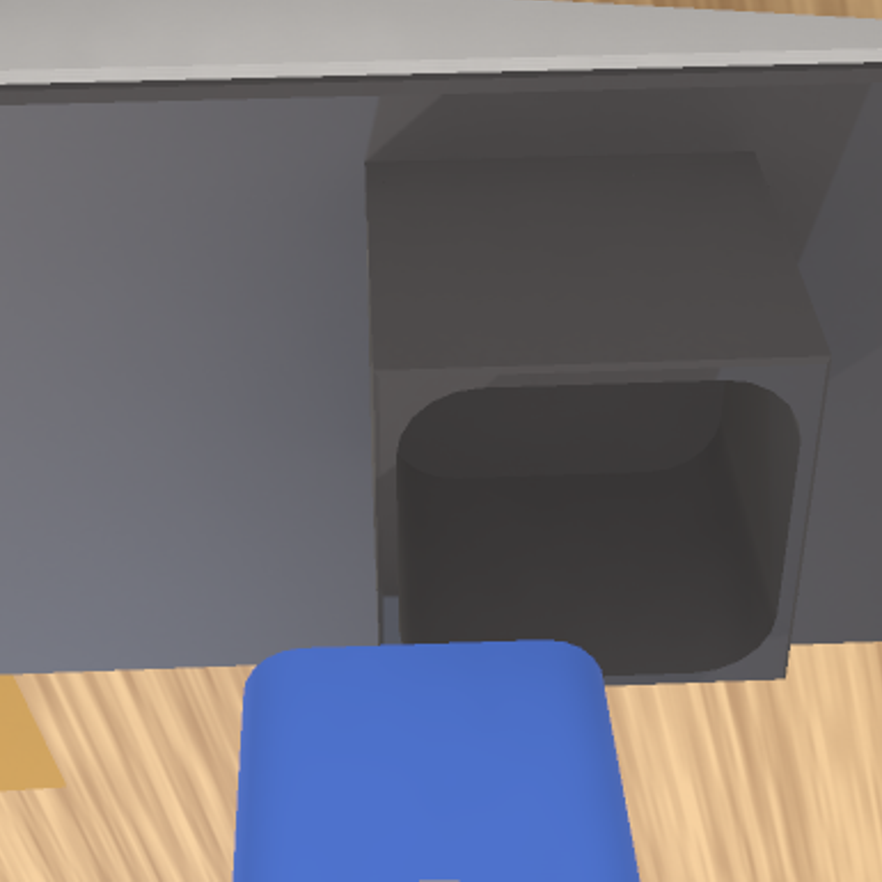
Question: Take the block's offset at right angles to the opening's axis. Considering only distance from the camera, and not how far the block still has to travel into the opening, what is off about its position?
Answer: It is too far from the camera
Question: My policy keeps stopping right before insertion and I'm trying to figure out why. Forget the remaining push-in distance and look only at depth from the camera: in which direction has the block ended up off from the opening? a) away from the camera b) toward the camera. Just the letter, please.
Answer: a
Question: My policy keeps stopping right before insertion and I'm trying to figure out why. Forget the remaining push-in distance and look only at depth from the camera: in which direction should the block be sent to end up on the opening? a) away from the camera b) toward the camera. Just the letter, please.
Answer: b
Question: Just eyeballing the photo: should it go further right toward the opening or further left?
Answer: It should go further right.
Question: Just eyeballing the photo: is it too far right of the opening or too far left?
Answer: It's too far left.
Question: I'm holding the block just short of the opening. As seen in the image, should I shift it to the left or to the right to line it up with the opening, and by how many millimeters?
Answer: To the right, 14.6 mm
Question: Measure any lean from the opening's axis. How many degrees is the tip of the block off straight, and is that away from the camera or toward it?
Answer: 4°, away from the camera
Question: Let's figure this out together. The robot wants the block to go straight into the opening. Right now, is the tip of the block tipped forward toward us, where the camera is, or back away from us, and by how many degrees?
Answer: Back away from us, 4 degrees.
